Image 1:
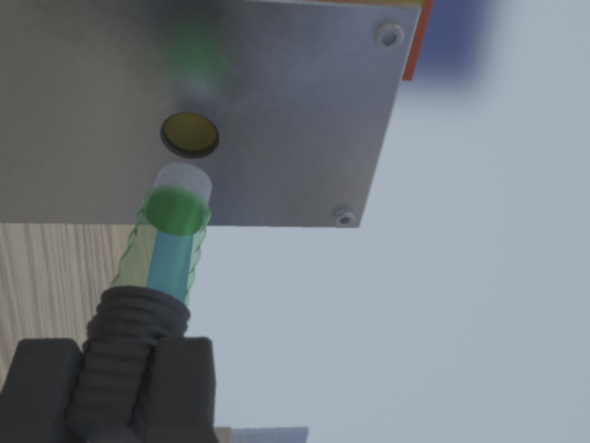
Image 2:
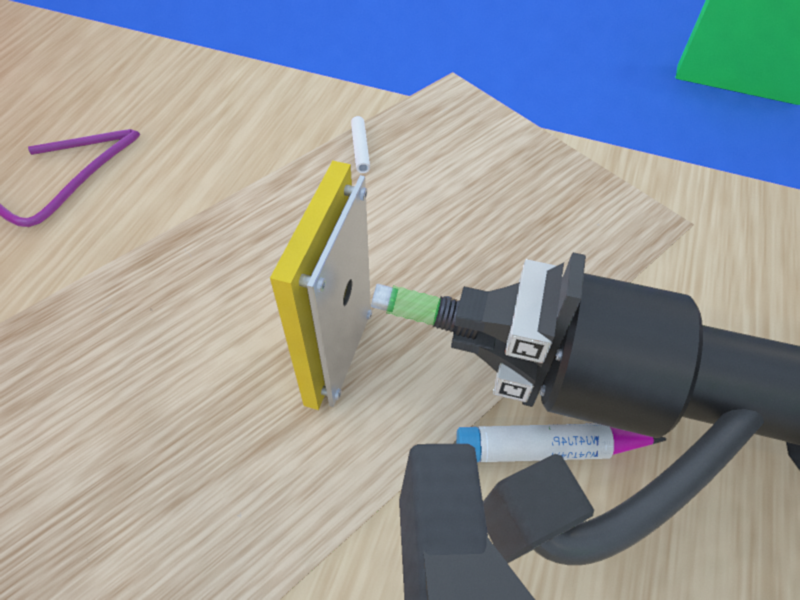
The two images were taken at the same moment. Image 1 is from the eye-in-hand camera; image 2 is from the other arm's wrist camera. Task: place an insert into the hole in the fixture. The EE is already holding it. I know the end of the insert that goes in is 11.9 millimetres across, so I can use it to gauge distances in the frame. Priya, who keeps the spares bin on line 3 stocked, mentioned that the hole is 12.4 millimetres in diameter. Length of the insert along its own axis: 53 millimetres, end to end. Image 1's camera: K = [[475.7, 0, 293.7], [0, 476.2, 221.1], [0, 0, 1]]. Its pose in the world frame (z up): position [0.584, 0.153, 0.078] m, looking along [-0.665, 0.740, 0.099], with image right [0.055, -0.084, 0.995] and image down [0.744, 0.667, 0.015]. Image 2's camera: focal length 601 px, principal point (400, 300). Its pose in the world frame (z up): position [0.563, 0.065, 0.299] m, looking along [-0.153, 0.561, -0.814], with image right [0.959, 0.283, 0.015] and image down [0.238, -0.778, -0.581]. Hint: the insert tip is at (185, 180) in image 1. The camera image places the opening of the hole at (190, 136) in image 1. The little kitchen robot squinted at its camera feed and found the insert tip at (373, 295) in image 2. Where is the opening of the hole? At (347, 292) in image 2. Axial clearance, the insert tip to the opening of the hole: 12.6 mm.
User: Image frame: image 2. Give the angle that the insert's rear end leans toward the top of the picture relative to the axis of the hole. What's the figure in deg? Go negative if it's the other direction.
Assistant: -0.6
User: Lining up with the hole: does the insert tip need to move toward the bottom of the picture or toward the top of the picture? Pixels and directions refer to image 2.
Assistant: Down
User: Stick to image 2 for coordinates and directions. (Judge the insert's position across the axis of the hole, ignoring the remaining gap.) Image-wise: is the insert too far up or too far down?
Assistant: Too far up
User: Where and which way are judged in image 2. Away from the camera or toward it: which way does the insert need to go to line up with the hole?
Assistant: toward
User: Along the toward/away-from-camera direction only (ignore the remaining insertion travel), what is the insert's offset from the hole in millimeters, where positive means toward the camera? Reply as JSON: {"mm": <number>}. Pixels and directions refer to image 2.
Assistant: {"mm": -1.3}
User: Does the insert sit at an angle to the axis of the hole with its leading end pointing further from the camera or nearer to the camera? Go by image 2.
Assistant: Nearer
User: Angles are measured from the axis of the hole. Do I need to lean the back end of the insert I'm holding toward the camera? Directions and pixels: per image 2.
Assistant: Yes.
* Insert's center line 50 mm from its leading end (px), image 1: (113, 414)
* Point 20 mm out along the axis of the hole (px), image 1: (181, 197)
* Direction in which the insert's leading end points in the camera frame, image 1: [0.09, -0.79, 0.61]
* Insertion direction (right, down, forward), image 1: [-0.06, -0.74, 0.67]
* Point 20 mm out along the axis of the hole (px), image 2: (387, 302)
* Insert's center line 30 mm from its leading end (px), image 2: (433, 310)
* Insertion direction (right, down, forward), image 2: [-0.96, -0.24, 0.15]
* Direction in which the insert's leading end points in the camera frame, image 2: [-0.97, -0.25, 0.00]
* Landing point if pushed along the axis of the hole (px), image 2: (349, 289)
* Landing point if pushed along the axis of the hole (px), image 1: (190, 144)
